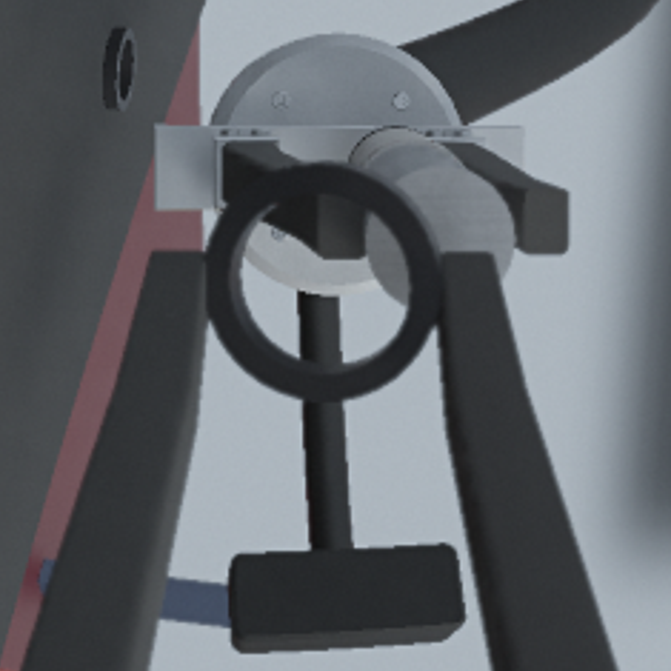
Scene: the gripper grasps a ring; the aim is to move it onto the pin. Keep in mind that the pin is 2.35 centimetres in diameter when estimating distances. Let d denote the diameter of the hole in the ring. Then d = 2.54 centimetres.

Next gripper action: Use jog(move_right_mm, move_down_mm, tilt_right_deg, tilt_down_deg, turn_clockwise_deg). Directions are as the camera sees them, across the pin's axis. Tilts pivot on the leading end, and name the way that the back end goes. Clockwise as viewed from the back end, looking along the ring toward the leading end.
jog(17.7, -3.2, 12, 0, 0)
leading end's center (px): (326, 278)
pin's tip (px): (440, 241)
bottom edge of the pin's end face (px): (440, 314)
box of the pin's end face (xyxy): [366, 167, 514, 314]
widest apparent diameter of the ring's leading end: 235 px
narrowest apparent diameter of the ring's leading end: 225 px
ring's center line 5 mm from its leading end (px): (319, 284)
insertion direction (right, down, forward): [-0.03, -0.04, 1.00]
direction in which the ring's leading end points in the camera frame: [0.18, -0.04, 0.98]
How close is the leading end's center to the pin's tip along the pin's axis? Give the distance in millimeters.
Can't tell exactly from nearly end-on: roughly 1 to 19 mm. A look from the side would settle it.
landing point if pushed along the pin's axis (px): (327, 261)
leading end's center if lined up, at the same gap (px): (450, 255)
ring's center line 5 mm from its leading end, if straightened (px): (326, 284)
